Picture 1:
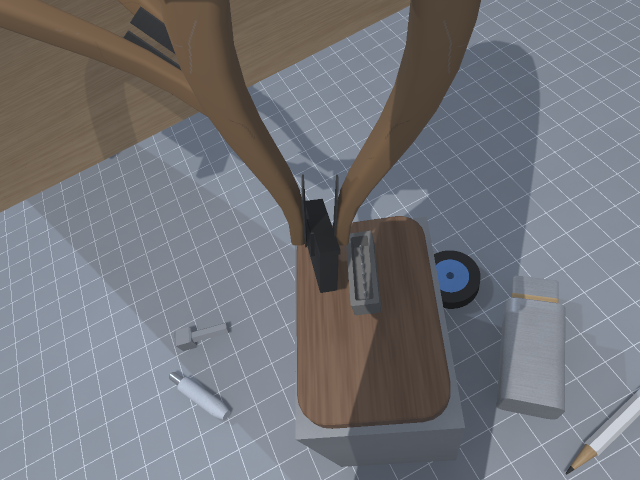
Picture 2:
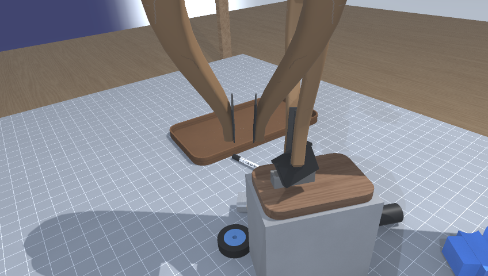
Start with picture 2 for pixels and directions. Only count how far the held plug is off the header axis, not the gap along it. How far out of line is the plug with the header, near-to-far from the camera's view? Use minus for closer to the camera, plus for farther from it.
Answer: -14.0 mm

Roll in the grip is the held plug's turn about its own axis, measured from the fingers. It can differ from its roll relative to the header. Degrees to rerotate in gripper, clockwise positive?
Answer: +12°

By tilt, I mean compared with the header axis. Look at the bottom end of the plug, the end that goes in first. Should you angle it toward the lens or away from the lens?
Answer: away

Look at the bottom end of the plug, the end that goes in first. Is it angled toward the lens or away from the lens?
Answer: toward

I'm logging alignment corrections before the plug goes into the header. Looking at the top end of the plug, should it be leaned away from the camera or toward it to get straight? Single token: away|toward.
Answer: toward

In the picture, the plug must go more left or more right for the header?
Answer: More left

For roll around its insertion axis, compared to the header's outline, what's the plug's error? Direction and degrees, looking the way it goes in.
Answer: Counterclockwise 12°

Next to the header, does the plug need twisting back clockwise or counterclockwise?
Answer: clockwise

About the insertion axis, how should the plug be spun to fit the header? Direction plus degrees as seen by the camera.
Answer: CW 12°

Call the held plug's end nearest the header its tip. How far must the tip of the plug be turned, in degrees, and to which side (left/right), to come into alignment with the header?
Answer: 20 degrees, left
